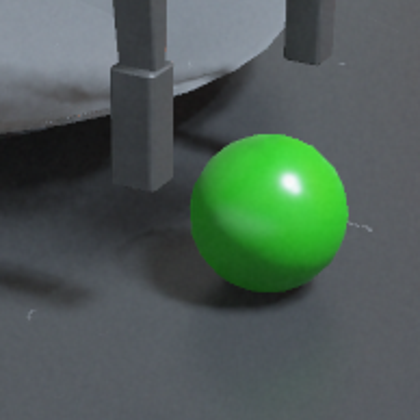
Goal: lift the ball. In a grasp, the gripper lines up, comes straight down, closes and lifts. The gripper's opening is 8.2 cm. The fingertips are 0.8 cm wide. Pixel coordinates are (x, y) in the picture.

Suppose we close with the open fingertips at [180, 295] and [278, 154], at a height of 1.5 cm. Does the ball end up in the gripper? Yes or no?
Yes
